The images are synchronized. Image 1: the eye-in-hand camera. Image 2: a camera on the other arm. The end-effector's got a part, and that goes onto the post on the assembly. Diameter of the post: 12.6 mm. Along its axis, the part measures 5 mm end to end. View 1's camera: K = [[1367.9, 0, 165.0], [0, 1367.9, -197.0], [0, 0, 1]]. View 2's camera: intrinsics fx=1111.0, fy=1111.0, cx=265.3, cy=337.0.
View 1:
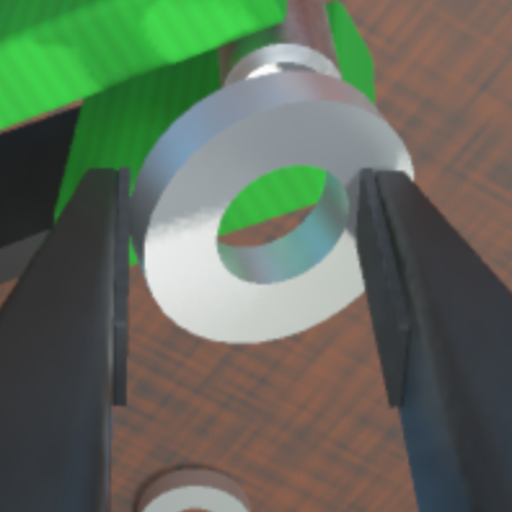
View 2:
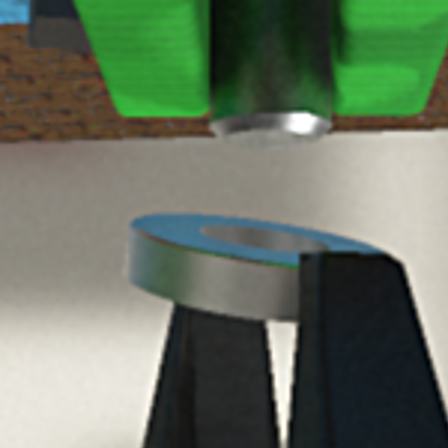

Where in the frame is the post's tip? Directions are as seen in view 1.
(284, 104)
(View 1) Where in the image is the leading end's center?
(262, 190)
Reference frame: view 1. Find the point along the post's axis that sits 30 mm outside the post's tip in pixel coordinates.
(317, 314)
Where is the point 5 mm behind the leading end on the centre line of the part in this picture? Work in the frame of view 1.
(282, 223)
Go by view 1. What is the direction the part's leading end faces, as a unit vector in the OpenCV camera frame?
[-0.31, -0.37, 0.88]
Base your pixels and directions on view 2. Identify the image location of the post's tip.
(271, 139)
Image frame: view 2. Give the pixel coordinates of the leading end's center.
(264, 238)
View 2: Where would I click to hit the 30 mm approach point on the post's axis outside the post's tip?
(274, 430)
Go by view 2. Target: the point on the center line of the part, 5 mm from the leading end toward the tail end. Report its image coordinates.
(257, 287)
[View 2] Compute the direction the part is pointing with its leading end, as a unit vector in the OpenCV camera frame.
[0.14, -0.96, -0.23]
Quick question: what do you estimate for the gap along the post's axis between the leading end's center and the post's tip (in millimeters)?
10.7 mm
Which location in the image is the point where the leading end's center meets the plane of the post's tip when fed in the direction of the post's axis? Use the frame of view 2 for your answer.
(263, 132)
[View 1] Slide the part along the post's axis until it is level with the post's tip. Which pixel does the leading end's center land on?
(254, 124)
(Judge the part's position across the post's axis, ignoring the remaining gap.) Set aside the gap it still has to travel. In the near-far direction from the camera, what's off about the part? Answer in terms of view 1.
It's too far from the camera.
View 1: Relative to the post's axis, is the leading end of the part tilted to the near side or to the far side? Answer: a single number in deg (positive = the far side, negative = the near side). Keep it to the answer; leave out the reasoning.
-3.7
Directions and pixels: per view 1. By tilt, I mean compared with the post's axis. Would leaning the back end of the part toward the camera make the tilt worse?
No
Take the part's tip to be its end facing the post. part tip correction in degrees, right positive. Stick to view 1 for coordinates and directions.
17.2
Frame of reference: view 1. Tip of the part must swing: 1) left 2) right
2
